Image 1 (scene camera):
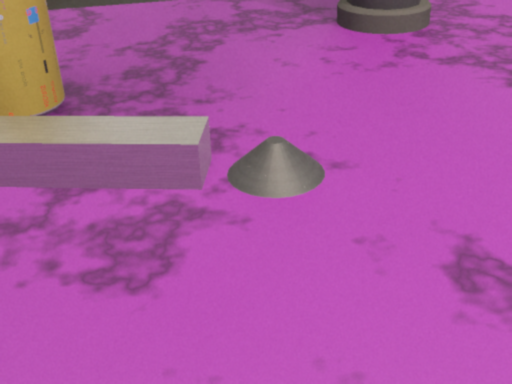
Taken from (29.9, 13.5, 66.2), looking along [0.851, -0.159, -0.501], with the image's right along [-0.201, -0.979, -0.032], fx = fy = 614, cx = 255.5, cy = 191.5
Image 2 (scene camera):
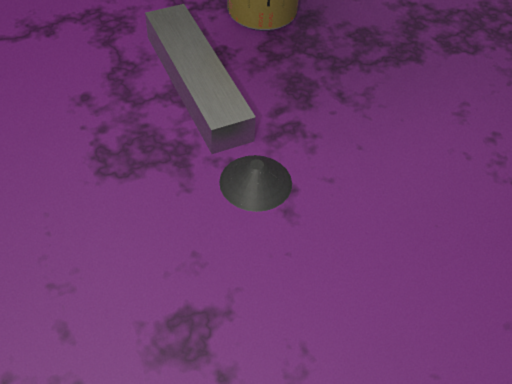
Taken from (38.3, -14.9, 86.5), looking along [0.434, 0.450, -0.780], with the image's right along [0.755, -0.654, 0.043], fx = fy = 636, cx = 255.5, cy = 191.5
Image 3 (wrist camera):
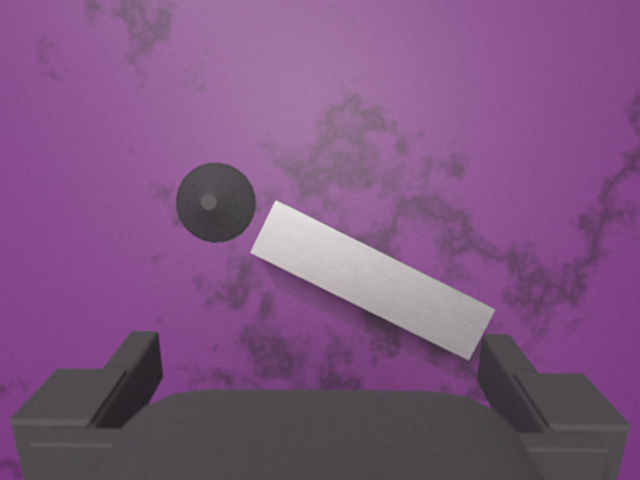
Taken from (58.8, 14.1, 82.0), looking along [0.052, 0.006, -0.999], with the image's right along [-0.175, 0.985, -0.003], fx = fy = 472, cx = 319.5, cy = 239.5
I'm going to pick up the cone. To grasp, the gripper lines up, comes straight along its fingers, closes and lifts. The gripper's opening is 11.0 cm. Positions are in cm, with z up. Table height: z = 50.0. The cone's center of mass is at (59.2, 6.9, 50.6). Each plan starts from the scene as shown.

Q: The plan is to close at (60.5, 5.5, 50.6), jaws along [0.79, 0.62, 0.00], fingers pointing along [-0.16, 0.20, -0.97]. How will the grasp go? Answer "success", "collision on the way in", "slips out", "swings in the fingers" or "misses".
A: slips out

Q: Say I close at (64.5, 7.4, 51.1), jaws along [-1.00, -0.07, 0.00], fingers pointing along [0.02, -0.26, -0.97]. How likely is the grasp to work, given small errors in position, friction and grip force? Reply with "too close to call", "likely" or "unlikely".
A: unlikely

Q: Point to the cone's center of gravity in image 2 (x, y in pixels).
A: (256, 177)
